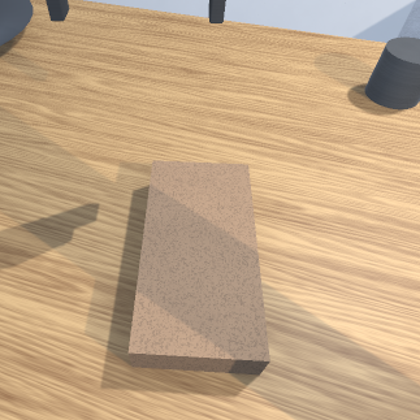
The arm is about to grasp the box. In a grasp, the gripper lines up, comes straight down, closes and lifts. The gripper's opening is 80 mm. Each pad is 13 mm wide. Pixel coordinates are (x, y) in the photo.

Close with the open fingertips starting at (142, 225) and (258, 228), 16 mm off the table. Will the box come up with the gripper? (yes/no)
yes
